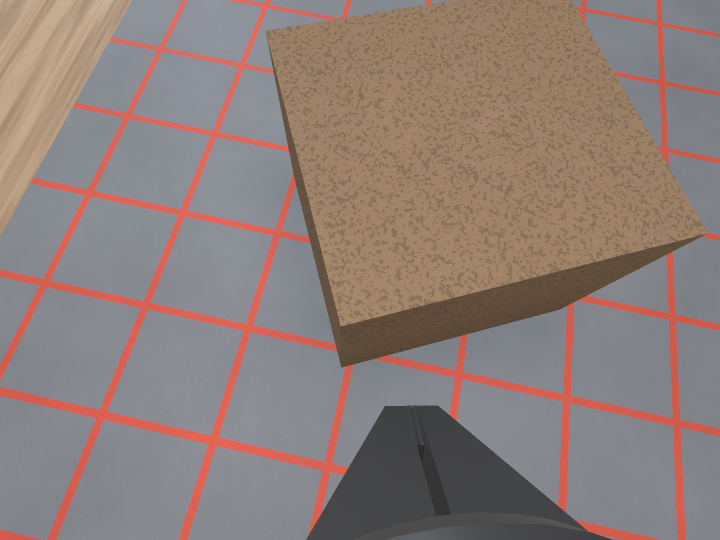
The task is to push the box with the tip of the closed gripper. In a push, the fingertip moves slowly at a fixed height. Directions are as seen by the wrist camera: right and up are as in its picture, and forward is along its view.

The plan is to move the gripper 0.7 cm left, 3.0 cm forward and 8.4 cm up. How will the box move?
It slides, and turns clockwise by about 30° (seen from above).

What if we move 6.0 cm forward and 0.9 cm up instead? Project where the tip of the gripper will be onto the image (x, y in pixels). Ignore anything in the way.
[393, 346]

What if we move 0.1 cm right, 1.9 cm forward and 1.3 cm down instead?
[405, 433]

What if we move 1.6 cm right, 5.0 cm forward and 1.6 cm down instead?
[434, 413]

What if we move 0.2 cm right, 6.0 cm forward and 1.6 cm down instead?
[398, 404]

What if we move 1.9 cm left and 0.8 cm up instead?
[345, 389]

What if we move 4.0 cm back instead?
[433, 484]

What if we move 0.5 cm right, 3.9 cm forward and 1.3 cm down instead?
[410, 413]
